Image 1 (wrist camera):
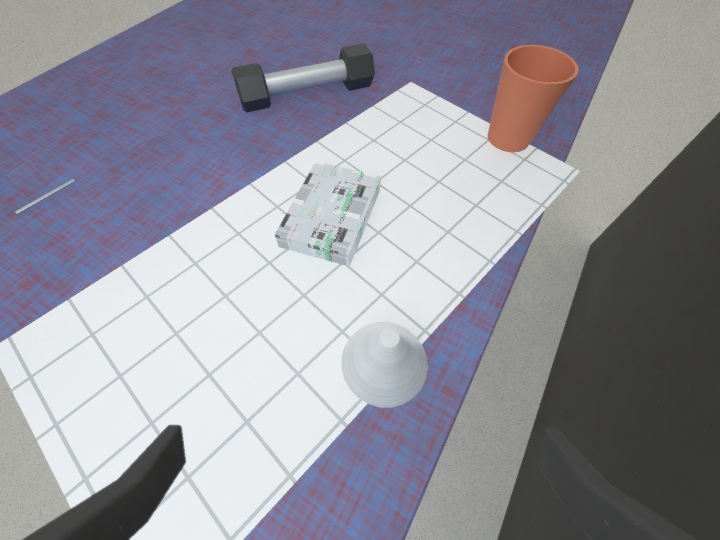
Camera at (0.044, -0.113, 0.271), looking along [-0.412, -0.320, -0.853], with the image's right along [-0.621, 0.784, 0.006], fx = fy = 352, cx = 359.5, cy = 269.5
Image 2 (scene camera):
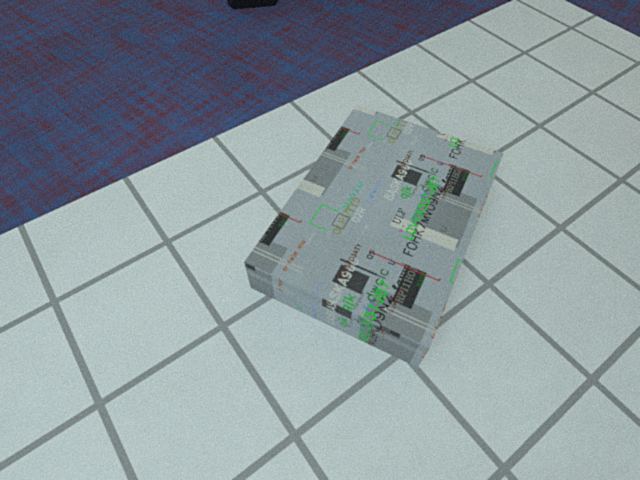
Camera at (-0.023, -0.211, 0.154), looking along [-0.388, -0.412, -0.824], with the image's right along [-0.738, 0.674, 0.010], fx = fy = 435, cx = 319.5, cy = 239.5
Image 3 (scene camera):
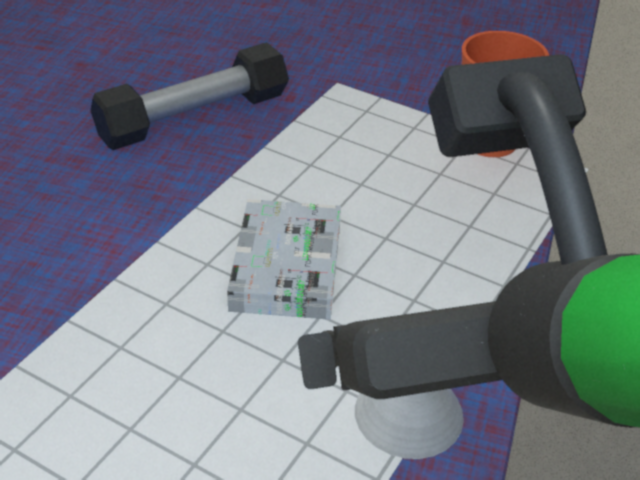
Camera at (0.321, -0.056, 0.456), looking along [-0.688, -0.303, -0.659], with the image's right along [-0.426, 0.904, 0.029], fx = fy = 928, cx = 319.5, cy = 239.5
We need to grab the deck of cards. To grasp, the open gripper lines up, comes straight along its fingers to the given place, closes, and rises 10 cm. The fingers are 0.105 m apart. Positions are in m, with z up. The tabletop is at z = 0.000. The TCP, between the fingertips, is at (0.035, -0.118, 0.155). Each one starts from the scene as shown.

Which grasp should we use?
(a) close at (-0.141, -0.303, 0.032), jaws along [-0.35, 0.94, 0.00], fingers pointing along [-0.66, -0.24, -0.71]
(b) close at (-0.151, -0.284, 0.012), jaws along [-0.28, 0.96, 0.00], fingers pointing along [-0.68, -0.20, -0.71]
(b)

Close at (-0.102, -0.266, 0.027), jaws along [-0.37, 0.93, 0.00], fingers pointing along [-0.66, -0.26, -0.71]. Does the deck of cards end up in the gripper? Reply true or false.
false

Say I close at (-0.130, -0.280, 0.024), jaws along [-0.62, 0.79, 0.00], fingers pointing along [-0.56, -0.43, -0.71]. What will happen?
It slips out as the fingers close.

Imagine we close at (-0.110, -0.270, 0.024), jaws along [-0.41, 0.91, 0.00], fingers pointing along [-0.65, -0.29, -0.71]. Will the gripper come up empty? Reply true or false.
true

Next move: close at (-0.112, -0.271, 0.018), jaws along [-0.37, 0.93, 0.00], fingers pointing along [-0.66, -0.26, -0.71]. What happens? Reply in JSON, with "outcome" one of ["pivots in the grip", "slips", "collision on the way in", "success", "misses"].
{"outcome": "success"}

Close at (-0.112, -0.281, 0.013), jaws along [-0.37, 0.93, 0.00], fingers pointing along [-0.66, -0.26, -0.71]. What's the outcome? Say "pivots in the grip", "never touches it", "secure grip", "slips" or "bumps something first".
secure grip

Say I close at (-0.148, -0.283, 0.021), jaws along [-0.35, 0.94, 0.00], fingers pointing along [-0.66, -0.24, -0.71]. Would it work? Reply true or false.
true

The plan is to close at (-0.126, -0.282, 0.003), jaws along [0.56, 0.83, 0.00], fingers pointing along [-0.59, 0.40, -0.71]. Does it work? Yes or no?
No

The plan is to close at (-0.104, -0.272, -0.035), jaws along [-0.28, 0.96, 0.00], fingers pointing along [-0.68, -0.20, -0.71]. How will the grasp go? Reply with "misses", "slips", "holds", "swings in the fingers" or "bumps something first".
bumps something first
